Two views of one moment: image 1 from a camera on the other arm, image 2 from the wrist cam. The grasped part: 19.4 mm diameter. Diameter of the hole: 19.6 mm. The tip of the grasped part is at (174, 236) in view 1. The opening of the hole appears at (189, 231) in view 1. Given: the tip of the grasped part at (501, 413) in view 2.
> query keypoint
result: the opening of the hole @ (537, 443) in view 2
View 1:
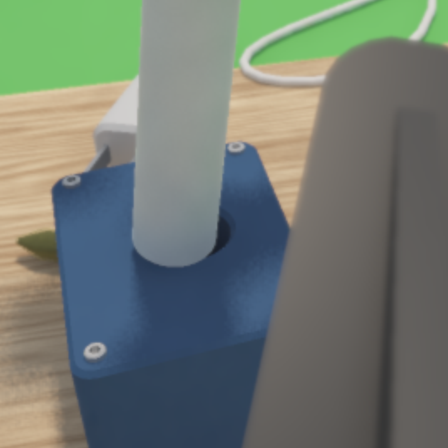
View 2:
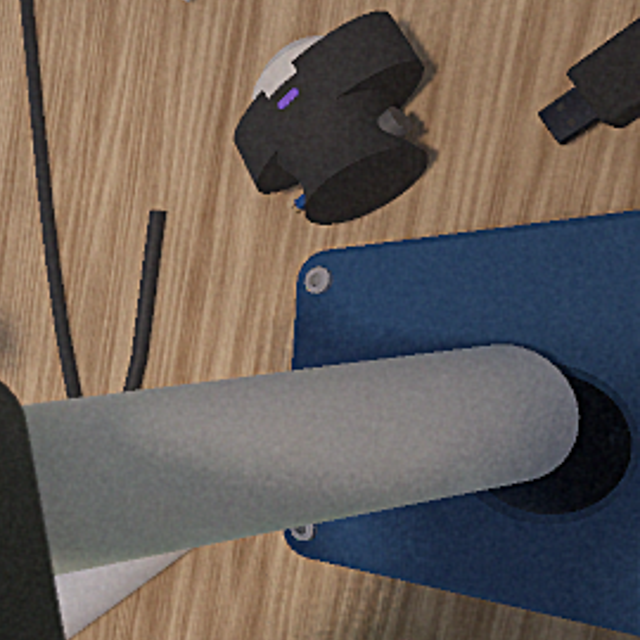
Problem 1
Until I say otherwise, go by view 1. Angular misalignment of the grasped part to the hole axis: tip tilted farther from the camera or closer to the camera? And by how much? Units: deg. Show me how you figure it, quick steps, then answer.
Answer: If it were straight, the grasped part would be seen about 53° from end-on
It's seen about 45° from end-on
Its tail end leans 53 - 45 = 8° closer to the camera, so its tip points farther from the camera
Final answer: farther, 8°

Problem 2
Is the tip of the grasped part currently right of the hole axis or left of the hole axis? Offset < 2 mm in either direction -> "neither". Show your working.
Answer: Tip at (174, 236), hole at (189, 231)
Gap along the axis ≈ 2.2 mm
Pushed straight in, it lands at (175, 243)
Its miss has a component of 15.4 px left
Scale that way ≈ 4.3 px/mm
Offset = 15.4 / 4.3 = 3.6 mm
Final answer: left

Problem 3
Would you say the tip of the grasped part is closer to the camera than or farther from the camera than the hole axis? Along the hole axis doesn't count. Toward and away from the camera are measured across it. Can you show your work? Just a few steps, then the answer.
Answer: View 1: tip at (174, 236), hole at (189, 231)
View 2: tip at (501, 413), hole at (537, 443)
Let g be the gap along the axis, d the offset away from view 1's camera, and s the offset to the right in view 1
s ≈ -3.6 mm
In view 1 it looks -0.6 mm out along the axis: 0.8 g + 0.61 d + 0.01 s = -0.6
In view 2 it looks 3.8 mm out along the axis: 0.41 g - 0.9 d + 0.14 s = 3.8
Solving: g = 2.2 mm, d = -3.8 mm
Final answer: closer

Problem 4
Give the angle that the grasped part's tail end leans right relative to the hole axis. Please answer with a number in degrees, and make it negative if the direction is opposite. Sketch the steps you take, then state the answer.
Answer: Tip at (174, 236)
50 mm back along its center line: (187, 62)
If it were straight, that would be at (145, 47)
The difference has a component of 38.4 px right
At about 4.86 px/mm, that's 38.4 / 4.86 = 7.9 mm
Its tail end leans asin(7.9 / 50) = 9° that way, so its tip points left
Final answer: 9
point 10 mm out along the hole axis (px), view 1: (184, 197)
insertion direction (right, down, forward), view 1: [0.05, 0.88, 0.48]
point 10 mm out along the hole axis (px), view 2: (497, 442)
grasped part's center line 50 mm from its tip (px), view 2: (207, 461)
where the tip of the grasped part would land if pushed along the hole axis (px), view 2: (510, 413)
